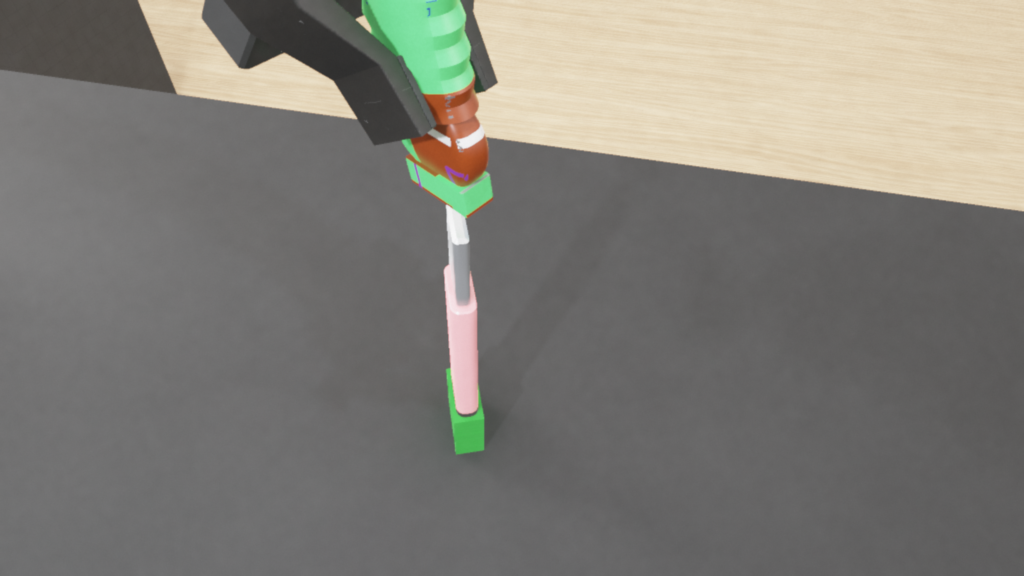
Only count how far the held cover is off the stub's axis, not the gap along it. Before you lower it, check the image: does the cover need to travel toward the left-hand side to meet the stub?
No
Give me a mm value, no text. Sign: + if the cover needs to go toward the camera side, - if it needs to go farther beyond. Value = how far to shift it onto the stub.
-2.3
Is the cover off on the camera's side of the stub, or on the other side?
the camera's side
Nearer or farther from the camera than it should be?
nearer
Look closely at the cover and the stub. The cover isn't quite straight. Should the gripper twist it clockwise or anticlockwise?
clockwise
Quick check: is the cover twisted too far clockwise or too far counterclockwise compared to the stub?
counterclockwise
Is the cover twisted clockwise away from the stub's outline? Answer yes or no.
No
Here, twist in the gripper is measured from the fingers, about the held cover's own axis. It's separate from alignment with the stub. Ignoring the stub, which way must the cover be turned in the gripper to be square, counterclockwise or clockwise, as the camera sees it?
It must be turned counterclockwise in the gripper.
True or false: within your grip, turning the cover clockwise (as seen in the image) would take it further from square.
True
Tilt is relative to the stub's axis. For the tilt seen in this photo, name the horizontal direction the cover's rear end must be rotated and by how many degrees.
Right, 7°
